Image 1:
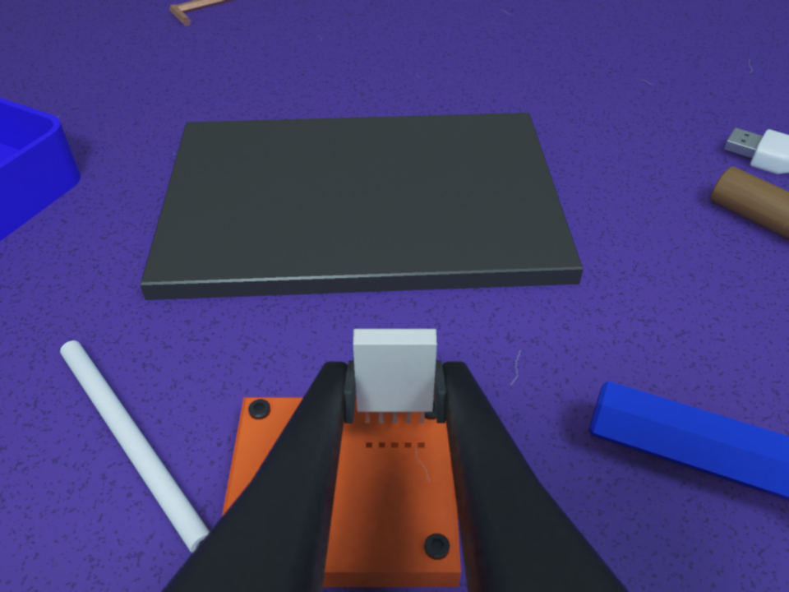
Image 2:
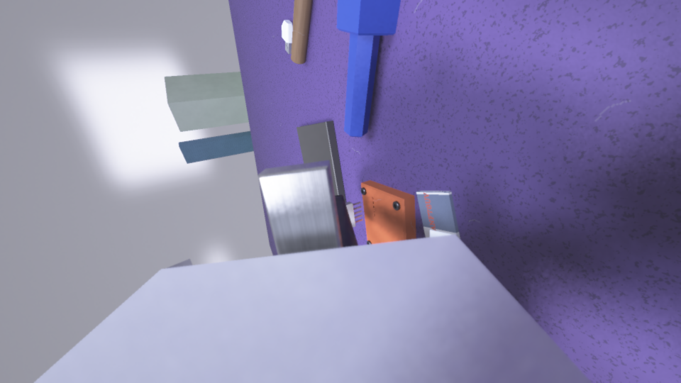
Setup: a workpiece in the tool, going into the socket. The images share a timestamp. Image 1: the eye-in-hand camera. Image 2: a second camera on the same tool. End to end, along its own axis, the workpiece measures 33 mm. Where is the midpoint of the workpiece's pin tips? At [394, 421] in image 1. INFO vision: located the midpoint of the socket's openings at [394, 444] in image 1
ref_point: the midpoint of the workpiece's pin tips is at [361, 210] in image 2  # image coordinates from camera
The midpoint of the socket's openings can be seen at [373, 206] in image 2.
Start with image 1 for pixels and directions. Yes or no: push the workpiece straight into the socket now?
Yes. It's lined up and straight, so slide it straight in.
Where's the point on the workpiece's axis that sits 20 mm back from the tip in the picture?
[394, 373]
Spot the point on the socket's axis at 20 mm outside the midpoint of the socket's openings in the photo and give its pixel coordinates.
[394, 399]
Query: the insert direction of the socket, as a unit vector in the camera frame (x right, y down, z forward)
[0.00, 0.70, 0.72]
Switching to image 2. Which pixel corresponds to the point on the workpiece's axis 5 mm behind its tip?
[355, 212]
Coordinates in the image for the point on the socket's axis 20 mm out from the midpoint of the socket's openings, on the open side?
[350, 214]
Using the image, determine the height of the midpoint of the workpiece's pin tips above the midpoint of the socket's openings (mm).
10.8
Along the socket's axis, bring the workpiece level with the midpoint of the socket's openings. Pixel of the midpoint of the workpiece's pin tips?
[373, 206]
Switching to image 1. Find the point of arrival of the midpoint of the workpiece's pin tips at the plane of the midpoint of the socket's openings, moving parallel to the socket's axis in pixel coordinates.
[394, 444]
